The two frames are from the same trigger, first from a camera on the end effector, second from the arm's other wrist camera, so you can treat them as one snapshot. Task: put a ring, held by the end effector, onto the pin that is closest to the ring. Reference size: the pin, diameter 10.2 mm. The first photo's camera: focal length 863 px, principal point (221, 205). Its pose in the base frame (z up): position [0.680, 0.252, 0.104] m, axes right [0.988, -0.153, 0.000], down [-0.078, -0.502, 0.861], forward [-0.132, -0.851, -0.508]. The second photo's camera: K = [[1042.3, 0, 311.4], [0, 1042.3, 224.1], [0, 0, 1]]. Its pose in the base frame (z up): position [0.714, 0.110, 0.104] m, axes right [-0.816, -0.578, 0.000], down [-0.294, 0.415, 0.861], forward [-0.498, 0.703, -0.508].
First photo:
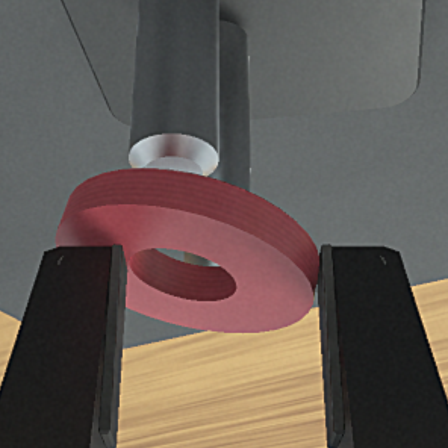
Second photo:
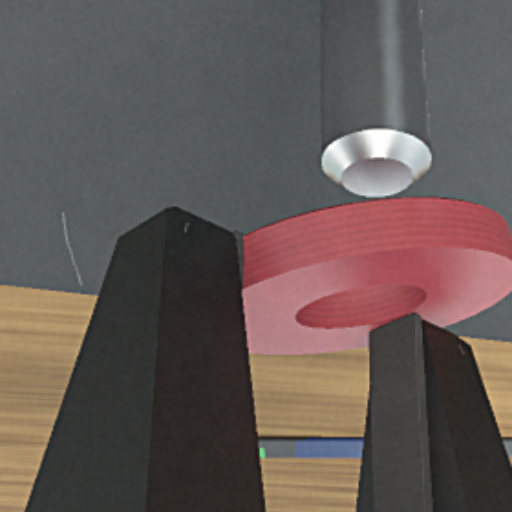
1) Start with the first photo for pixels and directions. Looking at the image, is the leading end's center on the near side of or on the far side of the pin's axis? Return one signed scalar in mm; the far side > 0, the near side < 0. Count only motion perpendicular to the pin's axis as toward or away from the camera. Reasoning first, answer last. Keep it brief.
The first photo: leading end at (192, 240), pin at (173, 172)
The second photo: leading end at (352, 260), pin at (376, 177)
Let g be the gap along the axis, d the offset away from the first photo's camera, and s the offset to the right in the first photo
s ≈ 2.3 mm
In the first photo it looks 7.1 mm out along the axis: 0.84 g + 0.54 d - 0.01 s = 7.1
In the second photo it looks 7.1 mm out along the axis: 0.84 g - 0.34 d - 0.43 s = 7.1
Solving: g = 9.2 mm, d = -1.1 mm
Answer: -1.1

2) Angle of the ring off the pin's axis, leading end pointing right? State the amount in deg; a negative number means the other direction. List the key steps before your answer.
Leading end at (192, 240)
10 mm back along its center line: (168, 326)
If it were straight, that would be at (190, 328)
The difference has a component of 22.1 px left
At about 9.99 px/mm, that's 22.1 / 9.99 = 2.2 mm
Its back end leans asin(2.2 / 10) = 13° that way, so its leading end points right
Answer: +13
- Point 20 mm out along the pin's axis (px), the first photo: (167, 340)
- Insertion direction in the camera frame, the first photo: [0.00, -0.86, 0.51]
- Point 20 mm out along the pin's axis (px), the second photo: (384, 381)
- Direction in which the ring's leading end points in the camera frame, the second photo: [-0.16, -0.92, 0.36]
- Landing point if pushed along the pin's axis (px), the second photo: (350, 172)
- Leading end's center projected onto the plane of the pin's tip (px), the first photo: (194, 167)
